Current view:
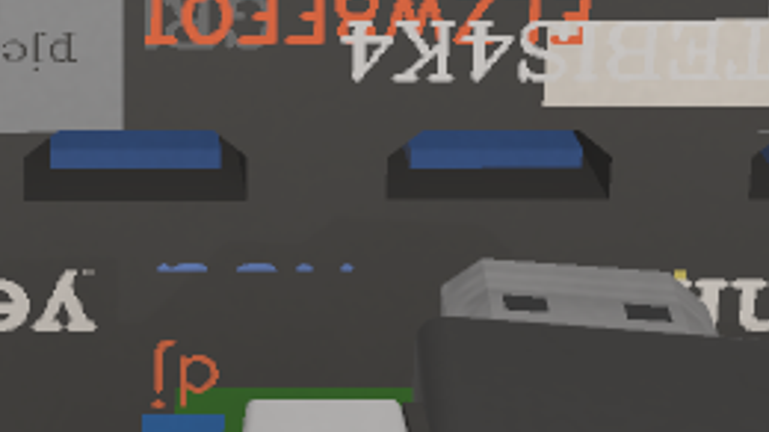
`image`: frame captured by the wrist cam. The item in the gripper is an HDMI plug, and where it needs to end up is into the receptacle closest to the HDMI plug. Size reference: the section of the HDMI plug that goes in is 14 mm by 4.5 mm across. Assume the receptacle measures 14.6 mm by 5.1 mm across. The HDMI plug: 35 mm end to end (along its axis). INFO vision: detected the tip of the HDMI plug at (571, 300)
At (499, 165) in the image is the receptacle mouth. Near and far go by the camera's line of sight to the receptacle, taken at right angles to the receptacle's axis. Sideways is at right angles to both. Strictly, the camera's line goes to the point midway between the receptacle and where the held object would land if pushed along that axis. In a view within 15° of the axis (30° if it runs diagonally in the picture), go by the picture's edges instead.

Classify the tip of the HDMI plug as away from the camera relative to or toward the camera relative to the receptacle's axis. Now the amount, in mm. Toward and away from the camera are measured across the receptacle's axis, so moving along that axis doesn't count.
3.0 mm toward
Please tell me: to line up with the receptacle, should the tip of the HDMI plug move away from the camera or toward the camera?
Away
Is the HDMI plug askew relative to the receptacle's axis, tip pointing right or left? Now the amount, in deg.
6 deg right
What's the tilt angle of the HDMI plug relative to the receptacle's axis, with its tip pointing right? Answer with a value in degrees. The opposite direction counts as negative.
6
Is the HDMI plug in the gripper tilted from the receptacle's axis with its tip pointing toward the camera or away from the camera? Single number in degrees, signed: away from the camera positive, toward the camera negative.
5
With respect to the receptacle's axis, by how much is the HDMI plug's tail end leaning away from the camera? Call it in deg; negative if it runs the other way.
-5
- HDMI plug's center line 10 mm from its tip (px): (602, 417)
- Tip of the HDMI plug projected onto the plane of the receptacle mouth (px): (491, 123)
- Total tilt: 8 deg
